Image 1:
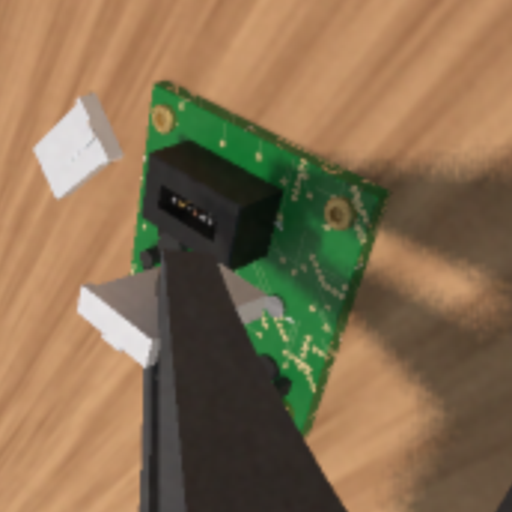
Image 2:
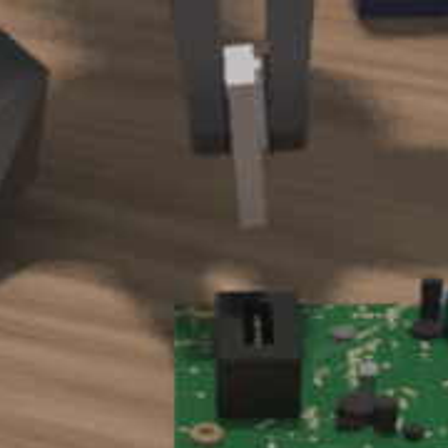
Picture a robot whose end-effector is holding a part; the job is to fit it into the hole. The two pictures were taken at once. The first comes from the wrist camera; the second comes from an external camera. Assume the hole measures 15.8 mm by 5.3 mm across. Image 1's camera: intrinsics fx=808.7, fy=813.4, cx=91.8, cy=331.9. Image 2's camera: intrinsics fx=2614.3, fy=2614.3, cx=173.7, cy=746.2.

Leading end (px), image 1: (233, 284)
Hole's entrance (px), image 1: (186, 212)
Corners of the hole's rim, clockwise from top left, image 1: (160, 183), (217, 218), (213, 242), (157, 207)
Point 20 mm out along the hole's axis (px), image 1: (108, 242)
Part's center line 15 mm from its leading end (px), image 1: (171, 305)
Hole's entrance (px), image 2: (258, 323)
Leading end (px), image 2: (252, 209)
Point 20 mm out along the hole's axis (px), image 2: (260, 218)
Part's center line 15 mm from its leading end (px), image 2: (245, 131)
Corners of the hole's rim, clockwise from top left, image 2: (242, 302), (271, 302), (274, 345), (244, 344)
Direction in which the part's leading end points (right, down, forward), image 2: [0.10, 0.79, 0.61]
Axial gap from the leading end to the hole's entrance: 11.1 mm
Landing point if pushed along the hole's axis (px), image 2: (251, 265)
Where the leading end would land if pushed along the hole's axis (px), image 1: (275, 264)
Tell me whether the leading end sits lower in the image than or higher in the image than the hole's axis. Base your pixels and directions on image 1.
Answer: Lower
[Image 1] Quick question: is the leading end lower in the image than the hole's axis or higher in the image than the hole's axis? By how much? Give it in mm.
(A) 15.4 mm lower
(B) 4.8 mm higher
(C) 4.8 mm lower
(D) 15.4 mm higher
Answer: A
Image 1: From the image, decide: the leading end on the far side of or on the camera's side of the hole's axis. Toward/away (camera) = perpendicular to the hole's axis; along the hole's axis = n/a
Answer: Camera's side
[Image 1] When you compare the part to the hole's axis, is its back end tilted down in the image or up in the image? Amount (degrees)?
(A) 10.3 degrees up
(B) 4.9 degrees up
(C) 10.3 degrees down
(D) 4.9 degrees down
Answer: B
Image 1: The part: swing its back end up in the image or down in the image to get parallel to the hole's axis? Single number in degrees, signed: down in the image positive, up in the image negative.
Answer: 4.9
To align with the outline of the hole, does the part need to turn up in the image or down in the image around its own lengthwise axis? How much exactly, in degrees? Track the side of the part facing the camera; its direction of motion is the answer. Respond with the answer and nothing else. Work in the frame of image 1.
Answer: 0.3 degrees down
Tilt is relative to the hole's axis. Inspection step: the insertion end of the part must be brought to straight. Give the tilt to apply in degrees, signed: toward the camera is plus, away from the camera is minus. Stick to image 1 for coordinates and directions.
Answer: 3.7°
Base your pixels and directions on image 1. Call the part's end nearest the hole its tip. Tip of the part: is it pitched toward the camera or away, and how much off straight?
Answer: Away, 3.7°
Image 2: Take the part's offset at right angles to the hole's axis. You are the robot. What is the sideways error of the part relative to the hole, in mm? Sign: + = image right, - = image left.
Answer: -1.5 mm
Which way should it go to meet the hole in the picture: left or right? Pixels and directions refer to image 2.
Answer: Right
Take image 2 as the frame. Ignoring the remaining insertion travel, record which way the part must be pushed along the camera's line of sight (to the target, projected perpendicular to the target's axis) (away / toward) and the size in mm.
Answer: Toward, 22.7 mm
